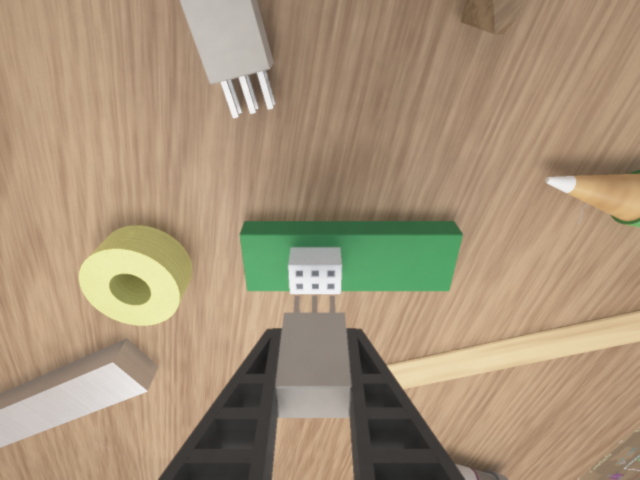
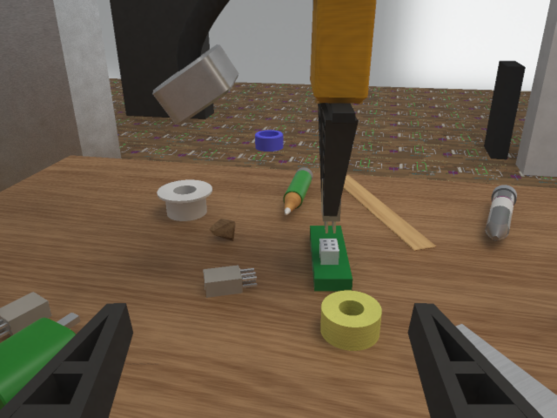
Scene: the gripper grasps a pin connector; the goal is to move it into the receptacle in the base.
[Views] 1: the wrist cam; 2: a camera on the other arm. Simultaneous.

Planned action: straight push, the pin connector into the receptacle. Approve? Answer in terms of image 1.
Yes. It's lined up and straight, so slide it straight in.
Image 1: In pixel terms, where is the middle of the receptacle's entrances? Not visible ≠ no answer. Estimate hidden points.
(315, 280)
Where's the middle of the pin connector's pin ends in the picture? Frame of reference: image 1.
(314, 303)
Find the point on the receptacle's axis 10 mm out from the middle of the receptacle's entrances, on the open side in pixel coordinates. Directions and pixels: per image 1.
(314, 300)
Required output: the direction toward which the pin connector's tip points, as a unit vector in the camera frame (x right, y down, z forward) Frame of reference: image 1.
[0.00, -0.54, 0.84]
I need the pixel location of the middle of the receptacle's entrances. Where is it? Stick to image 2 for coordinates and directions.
(329, 244)
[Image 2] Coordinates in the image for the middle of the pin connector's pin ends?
(329, 229)
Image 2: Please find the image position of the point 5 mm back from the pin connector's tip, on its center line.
(330, 222)
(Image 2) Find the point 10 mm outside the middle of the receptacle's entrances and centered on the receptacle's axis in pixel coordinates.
(329, 231)
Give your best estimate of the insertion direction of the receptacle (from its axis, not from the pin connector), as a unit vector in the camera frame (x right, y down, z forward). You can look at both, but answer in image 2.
[0.01, 0.91, 0.41]
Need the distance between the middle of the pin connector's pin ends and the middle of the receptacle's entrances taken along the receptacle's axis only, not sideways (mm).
11.5 mm
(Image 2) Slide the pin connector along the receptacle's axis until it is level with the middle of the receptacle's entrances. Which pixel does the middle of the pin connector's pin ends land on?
(329, 244)
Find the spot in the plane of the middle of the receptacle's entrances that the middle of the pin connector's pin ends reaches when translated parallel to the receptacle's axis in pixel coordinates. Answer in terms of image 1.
(315, 280)
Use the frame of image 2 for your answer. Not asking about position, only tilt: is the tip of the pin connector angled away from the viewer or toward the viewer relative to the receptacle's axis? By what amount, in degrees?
0°
